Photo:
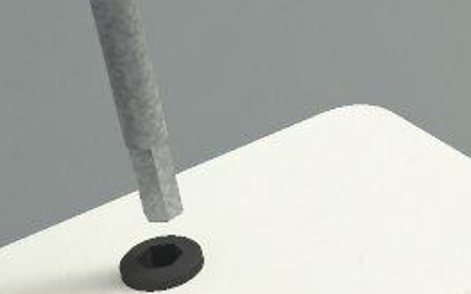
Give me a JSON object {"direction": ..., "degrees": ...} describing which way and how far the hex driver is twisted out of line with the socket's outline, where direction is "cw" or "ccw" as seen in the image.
{"direction": "cw", "degrees": 13}

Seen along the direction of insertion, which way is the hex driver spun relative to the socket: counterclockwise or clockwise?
It's spun clockwise.

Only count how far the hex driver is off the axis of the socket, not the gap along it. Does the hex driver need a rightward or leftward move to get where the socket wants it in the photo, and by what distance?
Leftward, 1.6 mm
